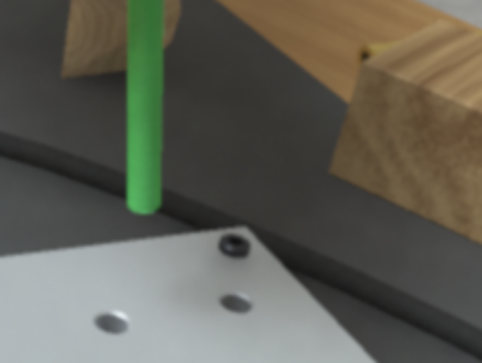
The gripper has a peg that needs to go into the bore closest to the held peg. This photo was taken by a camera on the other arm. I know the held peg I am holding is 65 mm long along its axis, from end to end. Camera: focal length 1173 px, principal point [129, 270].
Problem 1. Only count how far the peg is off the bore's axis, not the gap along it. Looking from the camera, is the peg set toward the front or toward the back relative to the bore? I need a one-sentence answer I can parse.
It is set toward the back.
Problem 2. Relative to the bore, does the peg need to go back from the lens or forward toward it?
Forward toward the lens, 3.1 mm.
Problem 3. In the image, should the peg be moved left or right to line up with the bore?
Left
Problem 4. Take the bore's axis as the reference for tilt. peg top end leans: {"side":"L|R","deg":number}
{"side":"L","deg":10}
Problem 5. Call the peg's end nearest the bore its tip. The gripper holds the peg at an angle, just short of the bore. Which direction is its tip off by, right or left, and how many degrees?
Right, 10 degrees
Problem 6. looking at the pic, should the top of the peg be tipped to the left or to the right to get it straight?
right
